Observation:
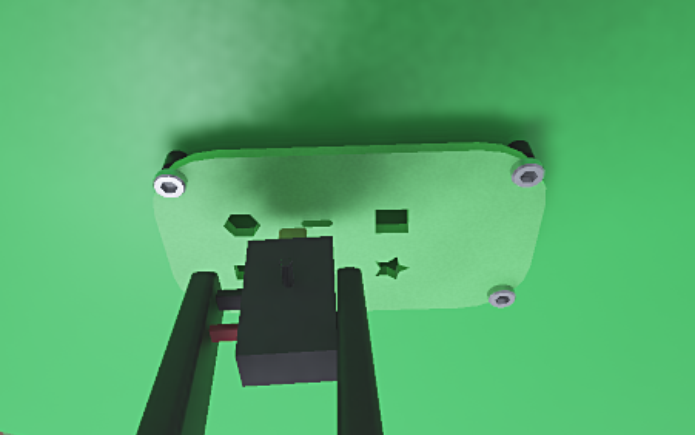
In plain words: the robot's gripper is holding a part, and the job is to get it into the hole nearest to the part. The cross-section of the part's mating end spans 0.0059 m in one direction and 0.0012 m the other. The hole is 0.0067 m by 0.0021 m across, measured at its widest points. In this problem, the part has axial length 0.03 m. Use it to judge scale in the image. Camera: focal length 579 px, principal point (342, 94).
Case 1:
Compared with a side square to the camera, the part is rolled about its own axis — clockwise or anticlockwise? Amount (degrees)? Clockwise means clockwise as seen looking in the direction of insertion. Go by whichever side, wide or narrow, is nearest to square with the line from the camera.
anticlockwise, 6°

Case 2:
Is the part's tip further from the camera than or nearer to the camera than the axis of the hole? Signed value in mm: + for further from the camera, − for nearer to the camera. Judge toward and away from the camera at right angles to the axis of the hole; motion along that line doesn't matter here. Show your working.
Tip at (292, 229), hole at (316, 223)
Gap along the axis ≈ 2.3 mm
Pushed straight in, it lands at (293, 221)
Its miss has a component of 1.0 px nearer to the camera
Scale that way ≈ 3.25 px/mm
Offset = 1.0 / 3.25 = 0.3 mm
=> -0.3

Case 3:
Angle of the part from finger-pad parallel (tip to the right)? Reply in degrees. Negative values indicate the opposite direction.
-2

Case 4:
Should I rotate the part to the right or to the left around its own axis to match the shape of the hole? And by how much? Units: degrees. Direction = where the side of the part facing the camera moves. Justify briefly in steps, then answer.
Across its tip, its midline runs from (279, 230) to (306, 229)
Matched to the hole, that would run from (279, 230) to (306, 229)
So it's rolled about 0°
=> 0°

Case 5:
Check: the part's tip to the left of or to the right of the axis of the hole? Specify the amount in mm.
left, 4.9 mm

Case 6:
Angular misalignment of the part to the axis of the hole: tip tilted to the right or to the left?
left

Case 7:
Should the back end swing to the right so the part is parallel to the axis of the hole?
no

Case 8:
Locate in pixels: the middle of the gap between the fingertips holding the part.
(279, 285)

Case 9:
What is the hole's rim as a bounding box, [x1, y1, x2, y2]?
[301, 220, 332, 227]

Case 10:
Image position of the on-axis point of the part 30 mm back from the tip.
(288, 368)

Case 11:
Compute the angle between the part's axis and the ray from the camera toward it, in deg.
48°

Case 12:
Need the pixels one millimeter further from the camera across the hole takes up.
3.2

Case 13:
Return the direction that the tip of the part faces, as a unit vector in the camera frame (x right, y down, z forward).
[-0.04, -0.58, 0.82]
